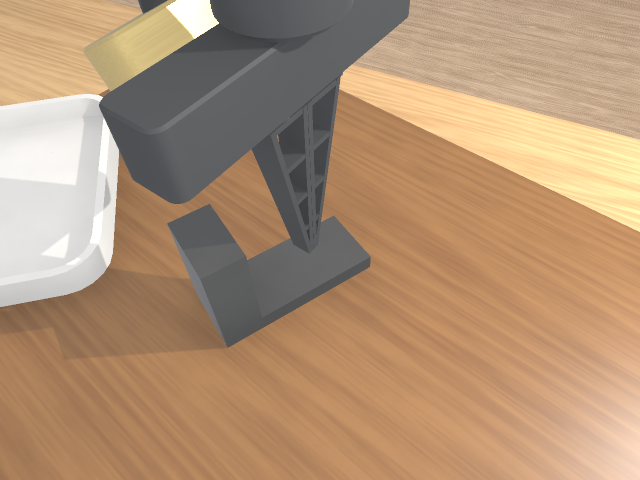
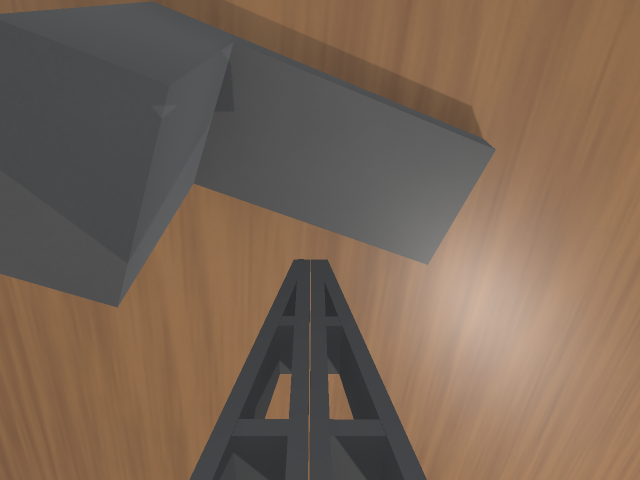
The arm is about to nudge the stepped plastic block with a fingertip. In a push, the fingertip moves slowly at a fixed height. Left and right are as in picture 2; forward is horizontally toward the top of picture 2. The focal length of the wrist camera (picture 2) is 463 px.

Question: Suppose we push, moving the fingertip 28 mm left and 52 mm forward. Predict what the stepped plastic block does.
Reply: It slides, and turns counterclockwise by about 15° (seen from above).
